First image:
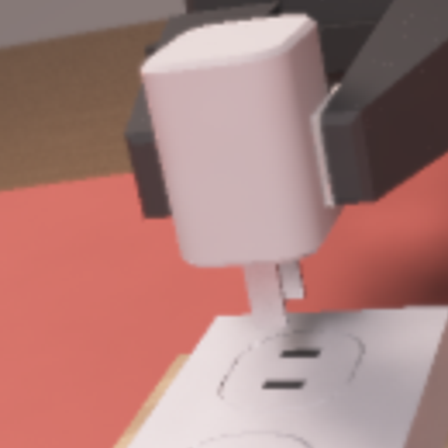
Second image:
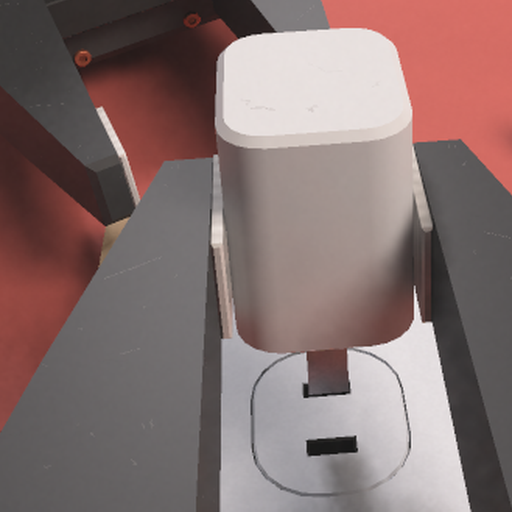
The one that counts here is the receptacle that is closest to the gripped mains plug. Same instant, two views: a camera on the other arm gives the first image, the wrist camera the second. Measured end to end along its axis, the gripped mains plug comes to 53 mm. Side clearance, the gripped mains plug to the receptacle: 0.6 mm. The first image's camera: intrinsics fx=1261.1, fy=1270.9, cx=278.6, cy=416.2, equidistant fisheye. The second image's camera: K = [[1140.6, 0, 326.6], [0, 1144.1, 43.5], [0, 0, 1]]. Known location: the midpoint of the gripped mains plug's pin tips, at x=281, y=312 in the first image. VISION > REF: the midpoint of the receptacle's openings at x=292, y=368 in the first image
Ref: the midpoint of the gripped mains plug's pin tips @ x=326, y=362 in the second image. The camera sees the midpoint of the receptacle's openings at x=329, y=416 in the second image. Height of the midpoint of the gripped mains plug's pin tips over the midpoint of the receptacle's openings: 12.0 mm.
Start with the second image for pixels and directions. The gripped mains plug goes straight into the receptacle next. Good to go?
Yes. It's lined up and straight, so push it straight in.
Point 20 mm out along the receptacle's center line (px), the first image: x=274, y=274
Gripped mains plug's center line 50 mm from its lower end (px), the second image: x=311, y=98
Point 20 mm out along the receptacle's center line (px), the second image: x=323, y=325
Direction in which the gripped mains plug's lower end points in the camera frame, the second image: [0.04, 0.88, 0.47]
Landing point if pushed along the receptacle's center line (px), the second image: x=329, y=416
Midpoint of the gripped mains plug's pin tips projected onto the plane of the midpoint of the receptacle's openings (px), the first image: x=291, y=368
